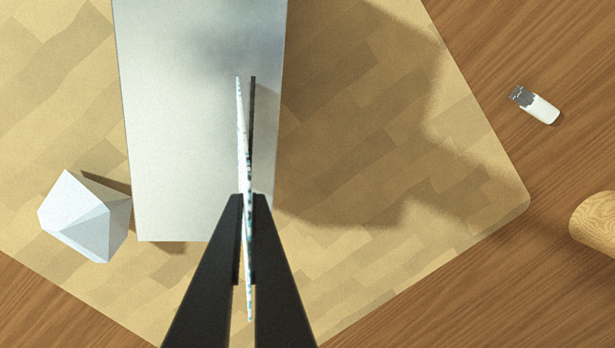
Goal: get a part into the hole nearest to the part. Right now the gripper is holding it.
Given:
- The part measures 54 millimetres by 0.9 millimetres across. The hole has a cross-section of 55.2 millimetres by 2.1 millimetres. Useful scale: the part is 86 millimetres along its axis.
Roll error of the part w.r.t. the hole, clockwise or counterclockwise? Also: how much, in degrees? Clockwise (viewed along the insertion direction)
counterclockwise, 2 degrees

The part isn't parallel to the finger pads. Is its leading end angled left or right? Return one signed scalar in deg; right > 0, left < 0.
-5

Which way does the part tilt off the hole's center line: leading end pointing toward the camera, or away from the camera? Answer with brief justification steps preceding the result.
If it were straight, the part would be seen about 21° from end-on
It's seen about 24° from end-on
Its tail end leans 24 - 21 = 3° away from the camera, so its leading end points toward the camera
So: toward

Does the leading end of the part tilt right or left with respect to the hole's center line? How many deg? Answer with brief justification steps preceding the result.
Leading end at (238, 133)
50 mm back along its center line: (243, 190)
If it were straight, that would be at (234, 183)
The difference has a component of 9.3 px right
At about 2.84 px/mm, that's 9.3 / 2.84 = 3.3 mm
Its tail end leans asin(3.3 / 50) = 4° that way, so its leading end points left
So: left, 4 degrees

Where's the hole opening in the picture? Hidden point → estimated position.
(250, 133)

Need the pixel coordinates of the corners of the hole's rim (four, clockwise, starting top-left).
(250, 76), (255, 76), (250, 184), (246, 184)

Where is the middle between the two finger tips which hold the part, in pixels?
(247, 198)

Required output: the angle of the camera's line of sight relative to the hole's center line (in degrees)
21 degrees

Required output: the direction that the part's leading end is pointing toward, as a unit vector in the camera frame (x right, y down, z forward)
[-0.19, -0.50, 0.85]

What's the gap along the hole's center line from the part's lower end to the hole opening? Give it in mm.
3.0 mm

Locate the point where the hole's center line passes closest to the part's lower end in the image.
(250, 136)

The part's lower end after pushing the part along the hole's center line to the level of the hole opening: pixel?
(238, 131)
